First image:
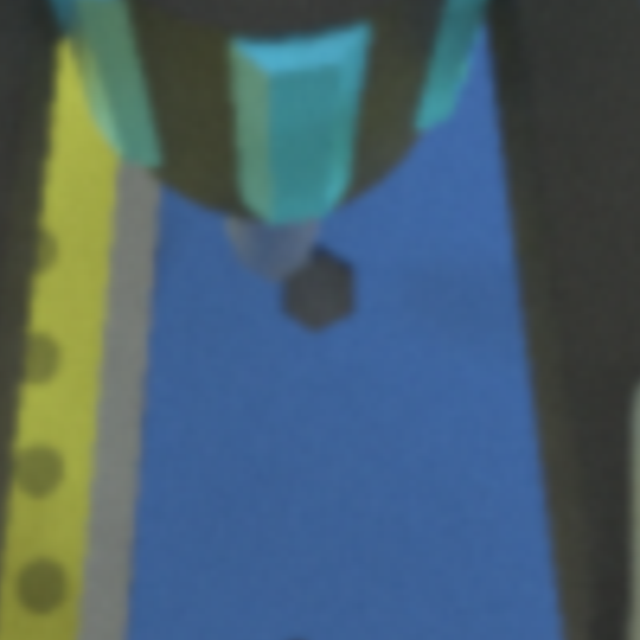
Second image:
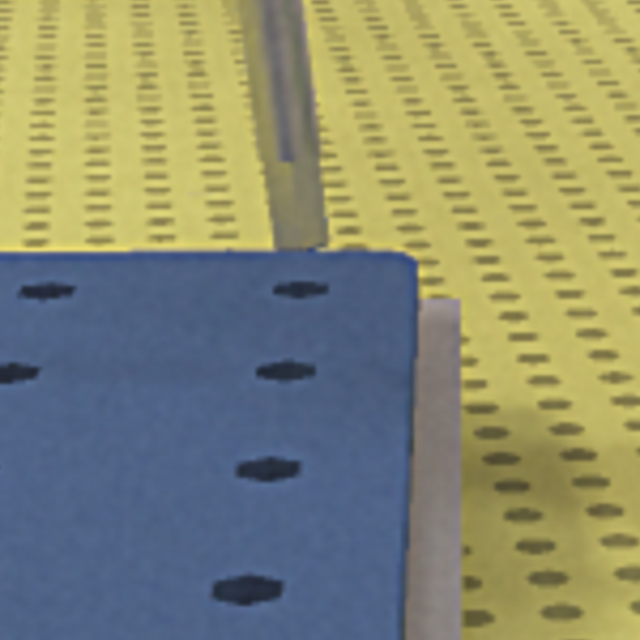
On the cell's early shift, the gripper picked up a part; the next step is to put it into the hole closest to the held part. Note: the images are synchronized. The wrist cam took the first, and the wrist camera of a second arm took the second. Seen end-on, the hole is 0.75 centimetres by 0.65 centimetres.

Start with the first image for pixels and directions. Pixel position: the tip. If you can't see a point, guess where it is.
[272, 239]
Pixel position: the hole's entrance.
[316, 288]
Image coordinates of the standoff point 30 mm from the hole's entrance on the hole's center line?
[282, 220]
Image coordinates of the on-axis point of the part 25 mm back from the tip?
[272, 191]
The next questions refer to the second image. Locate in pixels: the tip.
[302, 245]
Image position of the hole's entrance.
[286, 371]
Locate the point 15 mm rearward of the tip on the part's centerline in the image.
[284, 108]
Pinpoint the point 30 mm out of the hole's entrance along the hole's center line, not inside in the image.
[276, 103]
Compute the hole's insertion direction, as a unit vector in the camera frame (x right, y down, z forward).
[-0.01, 0.93, 0.36]
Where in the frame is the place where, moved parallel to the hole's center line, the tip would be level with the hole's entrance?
[306, 374]
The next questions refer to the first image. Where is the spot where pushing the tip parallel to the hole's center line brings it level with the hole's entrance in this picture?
[290, 271]
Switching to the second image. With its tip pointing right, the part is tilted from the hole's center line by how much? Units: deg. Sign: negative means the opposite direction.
6
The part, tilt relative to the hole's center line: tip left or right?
Right
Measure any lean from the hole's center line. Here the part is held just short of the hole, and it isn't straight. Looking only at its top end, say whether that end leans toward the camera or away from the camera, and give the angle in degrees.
Away from the camera, 3°
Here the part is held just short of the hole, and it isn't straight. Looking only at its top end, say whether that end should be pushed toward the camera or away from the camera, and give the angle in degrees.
Toward the camera, 3°
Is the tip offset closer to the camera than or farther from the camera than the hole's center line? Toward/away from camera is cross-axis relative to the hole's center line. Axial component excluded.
Closer
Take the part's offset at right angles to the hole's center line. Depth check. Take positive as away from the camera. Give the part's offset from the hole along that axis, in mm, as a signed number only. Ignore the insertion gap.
-1
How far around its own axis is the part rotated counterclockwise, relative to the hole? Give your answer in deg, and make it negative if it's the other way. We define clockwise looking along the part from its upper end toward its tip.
4
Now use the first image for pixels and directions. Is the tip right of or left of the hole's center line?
Left
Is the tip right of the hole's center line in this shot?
No
